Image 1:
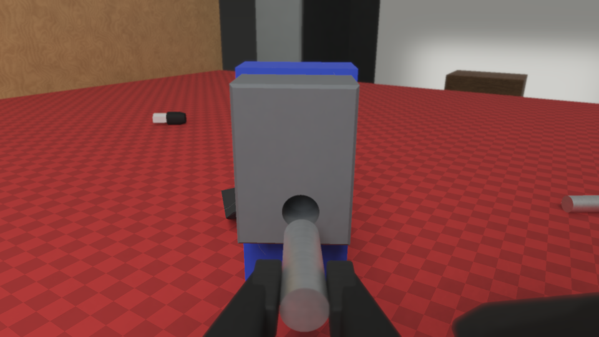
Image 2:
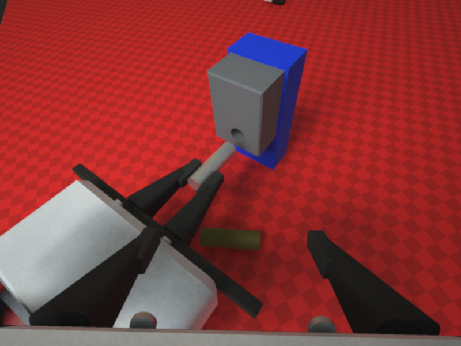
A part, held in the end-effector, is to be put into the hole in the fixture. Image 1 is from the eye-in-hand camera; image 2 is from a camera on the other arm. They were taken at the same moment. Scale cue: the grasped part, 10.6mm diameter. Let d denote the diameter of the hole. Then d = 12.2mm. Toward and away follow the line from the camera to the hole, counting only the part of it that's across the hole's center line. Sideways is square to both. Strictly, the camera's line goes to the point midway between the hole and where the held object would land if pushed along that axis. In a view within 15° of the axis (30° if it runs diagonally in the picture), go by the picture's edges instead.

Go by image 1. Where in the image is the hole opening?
(300, 212)
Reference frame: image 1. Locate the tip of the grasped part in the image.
(301, 235)
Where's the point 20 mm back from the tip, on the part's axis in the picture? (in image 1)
(302, 269)
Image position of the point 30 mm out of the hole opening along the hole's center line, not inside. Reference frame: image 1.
(298, 265)
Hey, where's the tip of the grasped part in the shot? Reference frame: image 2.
(229, 148)
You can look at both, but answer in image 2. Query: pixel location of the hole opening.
(238, 135)
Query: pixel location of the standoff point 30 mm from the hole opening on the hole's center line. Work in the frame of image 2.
(210, 164)
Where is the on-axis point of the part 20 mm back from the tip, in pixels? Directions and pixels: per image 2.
(211, 166)
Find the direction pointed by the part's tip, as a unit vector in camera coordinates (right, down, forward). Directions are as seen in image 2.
[0.56, -0.64, 0.52]
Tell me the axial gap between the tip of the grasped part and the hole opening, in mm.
10.5
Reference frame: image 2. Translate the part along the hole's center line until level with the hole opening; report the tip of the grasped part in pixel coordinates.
(238, 138)
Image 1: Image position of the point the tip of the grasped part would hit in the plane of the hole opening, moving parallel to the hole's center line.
(302, 219)
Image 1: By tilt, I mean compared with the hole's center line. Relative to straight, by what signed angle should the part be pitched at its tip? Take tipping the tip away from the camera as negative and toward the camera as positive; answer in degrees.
+5°
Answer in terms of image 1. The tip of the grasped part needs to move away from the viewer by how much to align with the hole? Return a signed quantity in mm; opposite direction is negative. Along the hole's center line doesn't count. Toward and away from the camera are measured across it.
-2.7
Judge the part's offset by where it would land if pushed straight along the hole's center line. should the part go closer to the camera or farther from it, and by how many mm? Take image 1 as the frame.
closer to the camera, 2.7 mm
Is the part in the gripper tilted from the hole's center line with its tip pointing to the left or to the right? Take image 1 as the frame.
left
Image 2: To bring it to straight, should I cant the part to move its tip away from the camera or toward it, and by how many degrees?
Tip toward the camera, 5°
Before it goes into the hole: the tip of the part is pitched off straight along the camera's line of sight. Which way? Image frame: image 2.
Away from the lens
